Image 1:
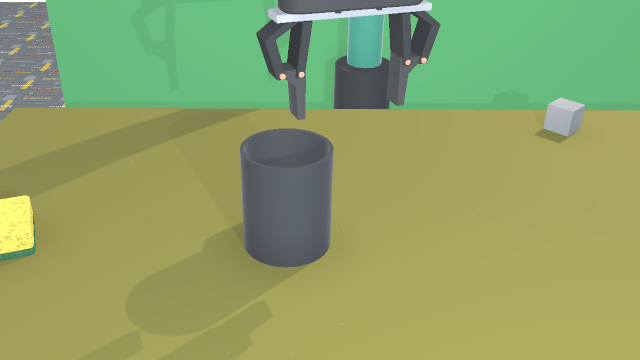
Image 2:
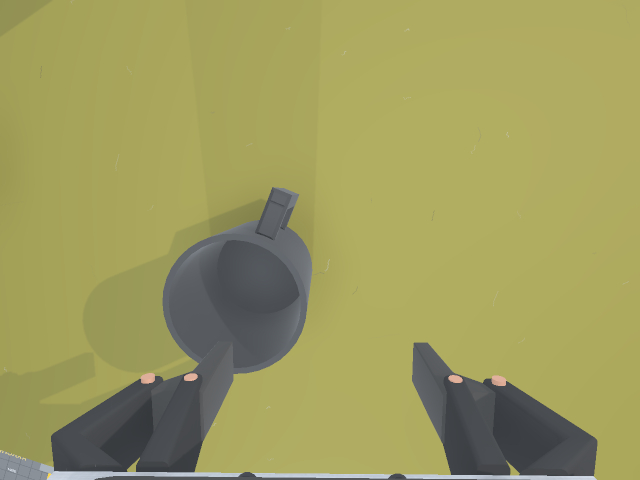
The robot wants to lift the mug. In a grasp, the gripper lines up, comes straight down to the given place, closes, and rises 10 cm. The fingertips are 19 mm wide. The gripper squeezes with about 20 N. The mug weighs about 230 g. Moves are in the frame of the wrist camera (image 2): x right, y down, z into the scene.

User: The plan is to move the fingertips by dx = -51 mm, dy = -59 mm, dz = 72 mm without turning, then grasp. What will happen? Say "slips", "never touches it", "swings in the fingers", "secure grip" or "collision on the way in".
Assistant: secure grip

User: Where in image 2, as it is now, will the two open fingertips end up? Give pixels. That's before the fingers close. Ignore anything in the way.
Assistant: (181, 235) and (306, 235)

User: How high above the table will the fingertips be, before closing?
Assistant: 53 mm

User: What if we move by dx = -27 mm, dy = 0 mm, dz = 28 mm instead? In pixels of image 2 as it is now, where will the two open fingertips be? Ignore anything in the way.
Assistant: (194, 343) and (348, 344)

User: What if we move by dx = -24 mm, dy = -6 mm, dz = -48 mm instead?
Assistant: (125, 391) and (377, 393)

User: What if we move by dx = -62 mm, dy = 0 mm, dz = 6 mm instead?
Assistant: (106, 357) and (279, 358)

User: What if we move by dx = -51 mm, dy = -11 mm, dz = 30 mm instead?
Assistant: (152, 322) and (304, 323)
